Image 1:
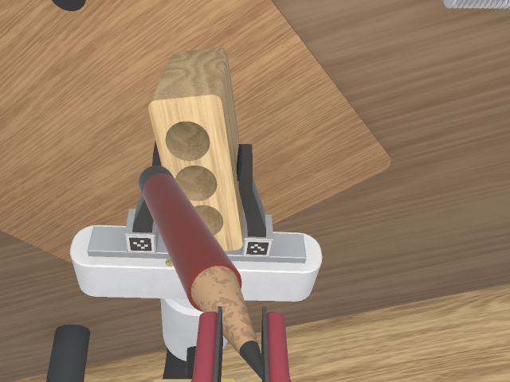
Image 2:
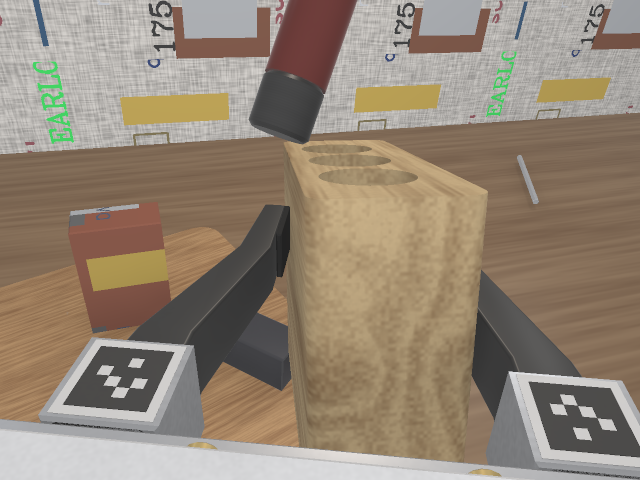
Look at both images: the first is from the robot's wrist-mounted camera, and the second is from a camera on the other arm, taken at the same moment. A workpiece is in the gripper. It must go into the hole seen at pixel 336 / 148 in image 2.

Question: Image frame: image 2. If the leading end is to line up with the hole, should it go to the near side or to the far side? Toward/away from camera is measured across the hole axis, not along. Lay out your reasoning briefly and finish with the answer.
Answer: Image 2: leading end at x=277, y=134, hole at x=336, y=148
Image 1: leading end at x=155, y=181, hole at x=187, y=141
Let g be the gap along the axis, d the offset away from image 2's camera, and s the offset to the right in image 2
s ≈ -15.2 mm
In image 2 it looks 3.4 mm out along the axis: 0.99 g + 0.12 d + 0.01 s = 3.4
In image 1 it looks 20.7 mm out along the axis: 0.46 g - 0.85 d - 0.26 s = 20.7
Solving: g = 5.6 mm, d = -16.7 mm
Answer: far side
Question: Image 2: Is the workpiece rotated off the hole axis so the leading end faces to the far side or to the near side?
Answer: near side
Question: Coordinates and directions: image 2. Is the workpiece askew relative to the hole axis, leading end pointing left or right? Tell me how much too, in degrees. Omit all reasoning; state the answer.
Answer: left, 20°
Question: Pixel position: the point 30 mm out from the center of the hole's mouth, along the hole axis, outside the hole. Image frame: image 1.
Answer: x=179, y=176
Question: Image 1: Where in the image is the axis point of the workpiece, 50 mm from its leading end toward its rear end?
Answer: x=179, y=223
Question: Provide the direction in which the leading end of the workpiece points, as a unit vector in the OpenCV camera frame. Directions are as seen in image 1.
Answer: [-0.35, -0.32, 0.88]
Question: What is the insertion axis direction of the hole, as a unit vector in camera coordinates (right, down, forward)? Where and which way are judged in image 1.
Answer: [-0.01, -0.54, 0.84]
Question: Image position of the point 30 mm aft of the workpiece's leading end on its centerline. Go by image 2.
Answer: x=318, y=14
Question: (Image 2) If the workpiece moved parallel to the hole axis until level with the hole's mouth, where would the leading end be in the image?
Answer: x=278, y=157
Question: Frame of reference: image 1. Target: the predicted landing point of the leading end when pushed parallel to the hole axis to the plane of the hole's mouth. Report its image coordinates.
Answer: x=157, y=175
